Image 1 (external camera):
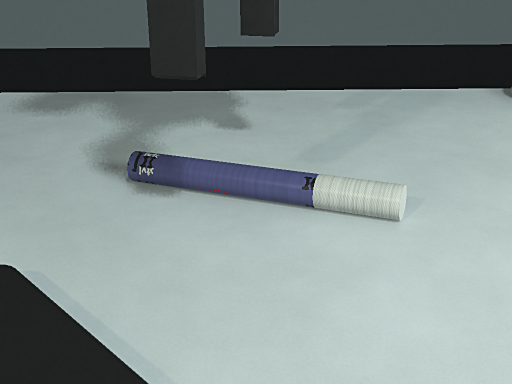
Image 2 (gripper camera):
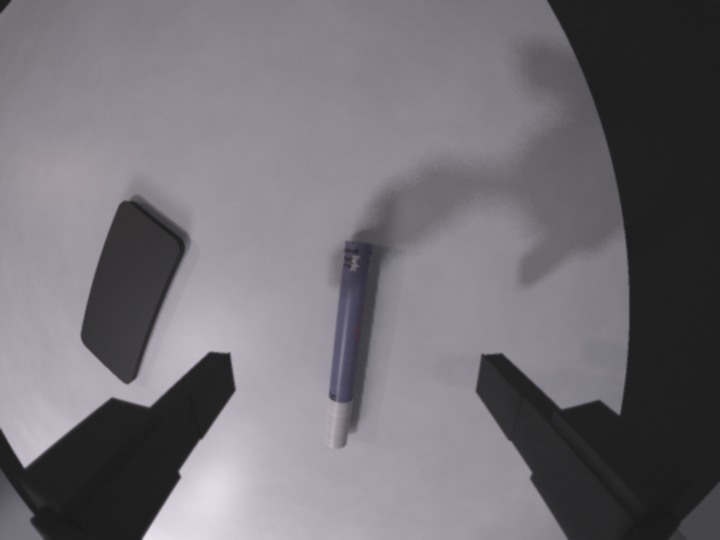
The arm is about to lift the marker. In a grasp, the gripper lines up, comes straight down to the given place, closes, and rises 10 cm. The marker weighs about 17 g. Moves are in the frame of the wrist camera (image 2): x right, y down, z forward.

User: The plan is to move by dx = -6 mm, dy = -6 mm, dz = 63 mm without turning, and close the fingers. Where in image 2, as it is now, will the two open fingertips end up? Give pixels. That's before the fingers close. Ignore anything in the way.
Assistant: (262, 330) and (432, 332)

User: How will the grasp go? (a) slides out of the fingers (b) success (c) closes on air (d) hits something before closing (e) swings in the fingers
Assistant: b

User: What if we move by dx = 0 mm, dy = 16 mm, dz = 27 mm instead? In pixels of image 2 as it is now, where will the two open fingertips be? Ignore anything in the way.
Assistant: (255, 384) and (457, 385)

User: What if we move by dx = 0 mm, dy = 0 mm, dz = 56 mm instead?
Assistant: (269, 343) and (444, 343)
